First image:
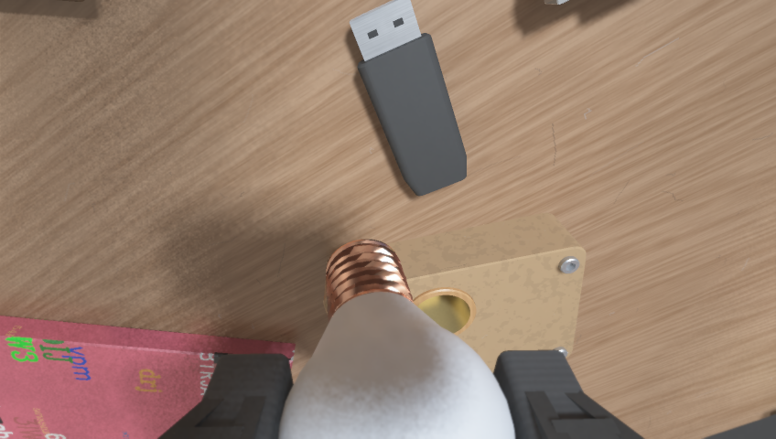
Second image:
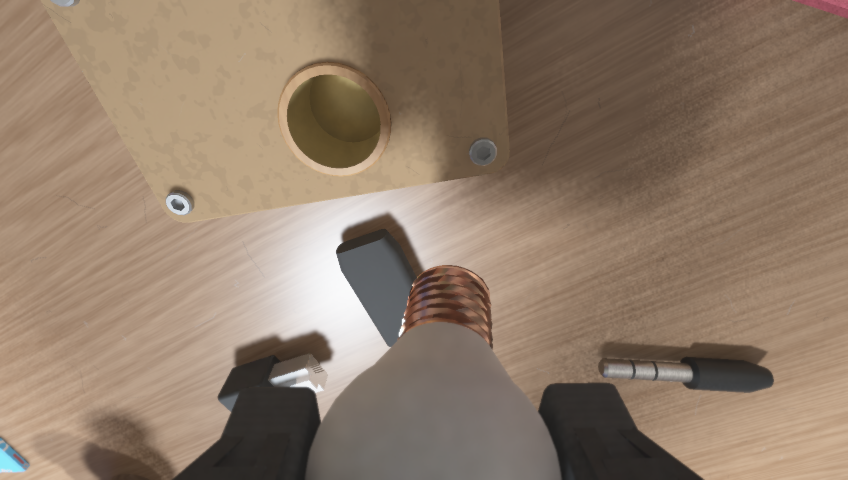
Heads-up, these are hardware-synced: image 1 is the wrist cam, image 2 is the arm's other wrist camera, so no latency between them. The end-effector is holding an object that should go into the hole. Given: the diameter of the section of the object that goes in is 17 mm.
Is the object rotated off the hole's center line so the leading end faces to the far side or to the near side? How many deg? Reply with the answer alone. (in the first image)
Near side, 1°

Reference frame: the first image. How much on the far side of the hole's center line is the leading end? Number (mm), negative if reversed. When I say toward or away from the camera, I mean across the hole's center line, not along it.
-35.0

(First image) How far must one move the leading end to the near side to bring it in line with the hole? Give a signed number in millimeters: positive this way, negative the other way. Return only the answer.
-35.0

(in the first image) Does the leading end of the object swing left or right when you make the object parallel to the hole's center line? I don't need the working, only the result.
Right

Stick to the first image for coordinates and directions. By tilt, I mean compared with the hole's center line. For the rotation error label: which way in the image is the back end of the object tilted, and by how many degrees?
Right, 6°
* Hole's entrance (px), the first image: [441, 317]
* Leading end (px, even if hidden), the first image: [362, 267]
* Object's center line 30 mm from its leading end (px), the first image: [387, 390]
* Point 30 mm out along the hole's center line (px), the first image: [467, 413]
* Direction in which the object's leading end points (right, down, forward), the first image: [-0.18, -0.53, 0.83]
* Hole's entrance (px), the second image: [334, 124]
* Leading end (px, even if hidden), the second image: [449, 296]
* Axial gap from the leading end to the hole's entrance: 13.1 mm
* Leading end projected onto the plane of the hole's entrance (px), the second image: [447, 260]
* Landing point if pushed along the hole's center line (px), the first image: [361, 234]

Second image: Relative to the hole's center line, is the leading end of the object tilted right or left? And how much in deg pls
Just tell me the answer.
Right, 6°

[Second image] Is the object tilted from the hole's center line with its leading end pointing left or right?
Right
